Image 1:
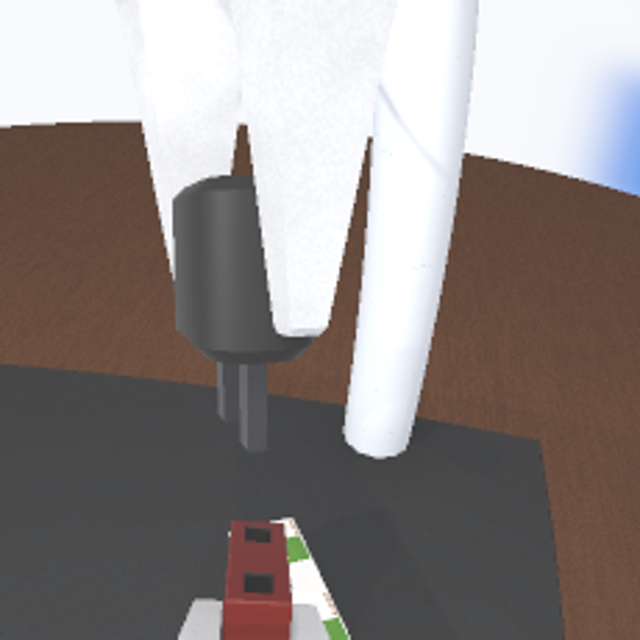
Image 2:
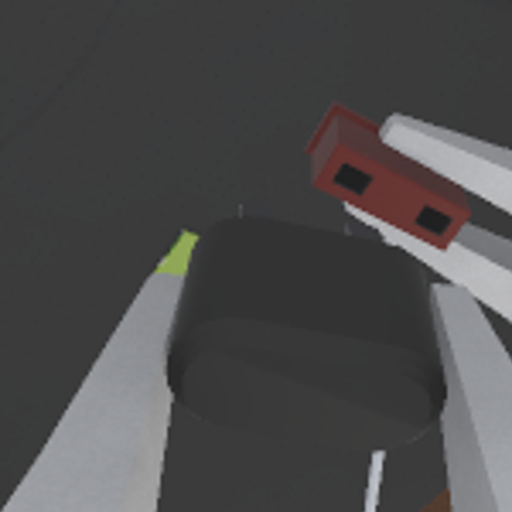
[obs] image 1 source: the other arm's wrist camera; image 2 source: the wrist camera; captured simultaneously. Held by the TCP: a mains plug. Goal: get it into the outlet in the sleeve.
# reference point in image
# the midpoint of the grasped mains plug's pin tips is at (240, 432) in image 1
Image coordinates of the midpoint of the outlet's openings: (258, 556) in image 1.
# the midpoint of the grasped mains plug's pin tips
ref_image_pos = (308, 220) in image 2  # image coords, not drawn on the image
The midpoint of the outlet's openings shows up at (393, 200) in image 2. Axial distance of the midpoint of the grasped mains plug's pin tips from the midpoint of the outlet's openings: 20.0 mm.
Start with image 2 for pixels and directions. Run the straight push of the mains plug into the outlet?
Not yet. Swing the mains plug's rear end 4° to the near side, pivoting on its tip. Twist it 15° clockwise, as seen from its rear end. Shift the mains plug 18.8 mm right and 7.3 mm to the far side. Then push it straight in.
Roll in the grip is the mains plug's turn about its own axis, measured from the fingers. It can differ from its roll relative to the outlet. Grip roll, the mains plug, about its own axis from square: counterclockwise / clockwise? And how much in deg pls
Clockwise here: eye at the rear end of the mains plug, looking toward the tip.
11° clockwise
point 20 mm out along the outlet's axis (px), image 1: (264, 461)
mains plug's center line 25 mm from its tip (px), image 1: (239, 317)
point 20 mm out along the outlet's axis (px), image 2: (401, 242)
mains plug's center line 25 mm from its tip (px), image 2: (308, 293)
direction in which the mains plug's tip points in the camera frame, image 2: [-0.02, -0.51, 0.86]
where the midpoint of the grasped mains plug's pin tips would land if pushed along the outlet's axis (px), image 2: (309, 179)
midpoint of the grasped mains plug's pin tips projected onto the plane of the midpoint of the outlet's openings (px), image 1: (236, 517)
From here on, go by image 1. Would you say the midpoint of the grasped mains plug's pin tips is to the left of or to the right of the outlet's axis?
left
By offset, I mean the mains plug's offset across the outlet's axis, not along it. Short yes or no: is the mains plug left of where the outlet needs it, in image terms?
Yes
